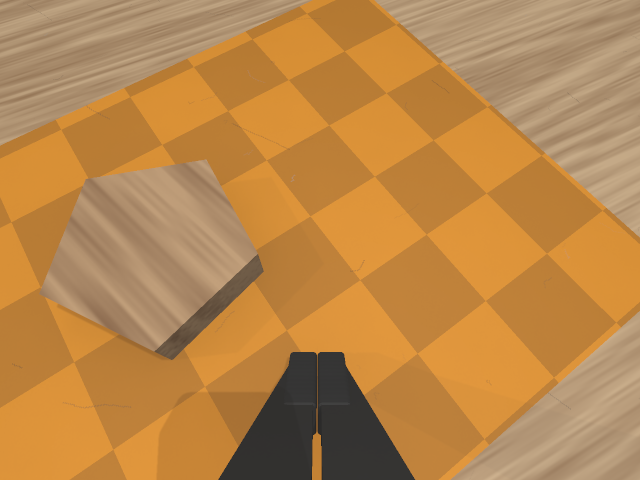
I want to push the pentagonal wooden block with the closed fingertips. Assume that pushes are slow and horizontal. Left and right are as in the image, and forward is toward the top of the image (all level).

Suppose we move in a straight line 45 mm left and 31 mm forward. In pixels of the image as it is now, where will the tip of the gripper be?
[203, 283]

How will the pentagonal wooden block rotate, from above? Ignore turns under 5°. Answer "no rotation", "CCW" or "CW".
no rotation

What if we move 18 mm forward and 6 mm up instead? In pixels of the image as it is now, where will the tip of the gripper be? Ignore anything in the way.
[317, 310]
